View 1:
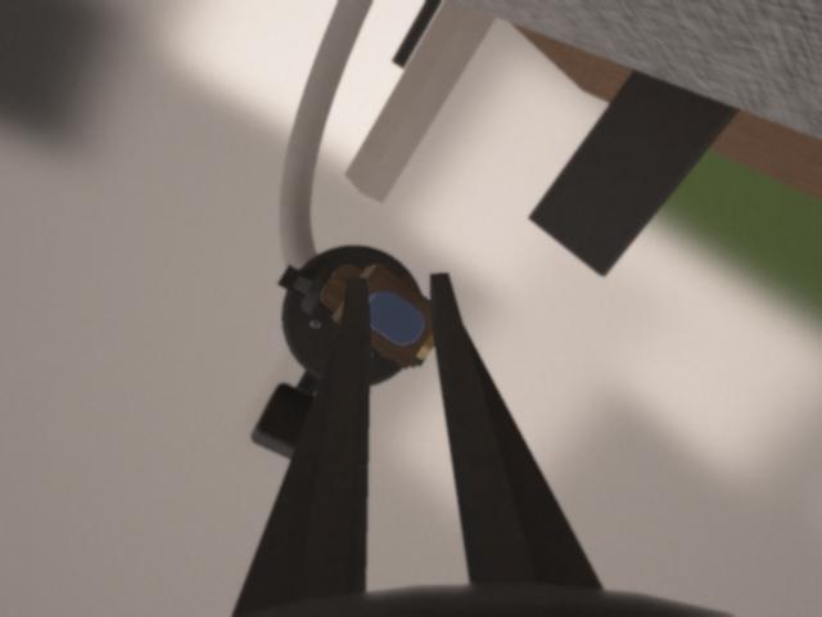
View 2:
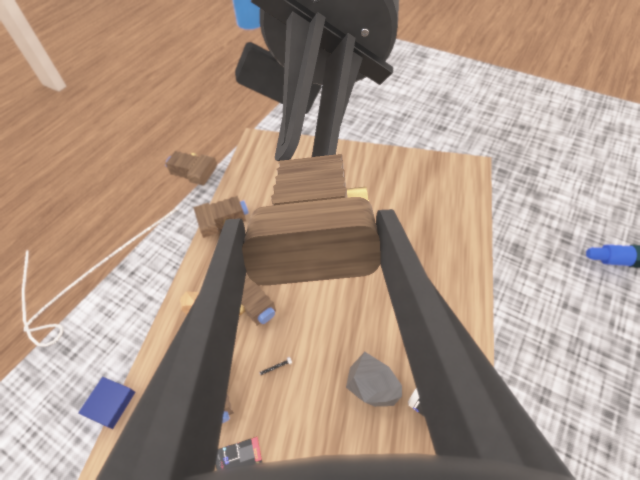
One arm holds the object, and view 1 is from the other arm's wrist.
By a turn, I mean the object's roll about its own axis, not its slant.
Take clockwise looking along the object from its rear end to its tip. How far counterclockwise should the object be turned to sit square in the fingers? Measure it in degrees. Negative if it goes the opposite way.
-4
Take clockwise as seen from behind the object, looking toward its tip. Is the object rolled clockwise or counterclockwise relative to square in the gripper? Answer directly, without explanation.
Counterclockwise
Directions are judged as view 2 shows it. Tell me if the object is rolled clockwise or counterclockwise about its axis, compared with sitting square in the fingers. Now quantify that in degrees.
Counterclockwise, 4°
